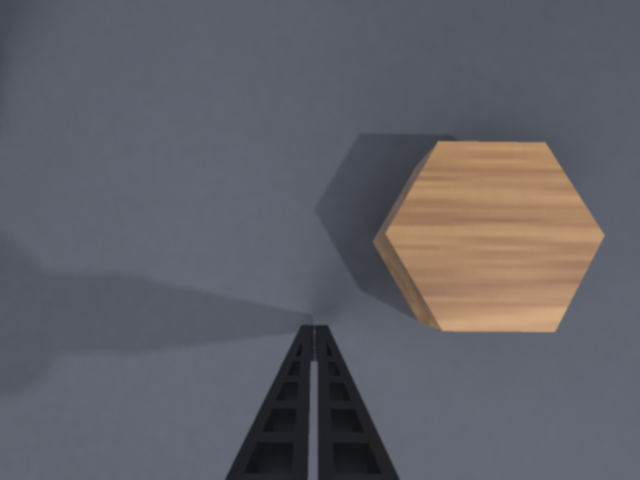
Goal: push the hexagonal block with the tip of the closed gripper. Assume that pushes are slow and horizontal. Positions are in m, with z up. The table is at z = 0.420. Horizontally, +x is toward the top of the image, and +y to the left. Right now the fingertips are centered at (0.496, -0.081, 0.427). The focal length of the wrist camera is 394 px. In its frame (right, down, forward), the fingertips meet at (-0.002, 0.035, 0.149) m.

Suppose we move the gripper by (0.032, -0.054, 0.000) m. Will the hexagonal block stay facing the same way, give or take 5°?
Yes

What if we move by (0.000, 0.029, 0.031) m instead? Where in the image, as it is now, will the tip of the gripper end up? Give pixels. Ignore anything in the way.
(219, 344)

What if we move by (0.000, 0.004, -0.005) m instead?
(303, 329)
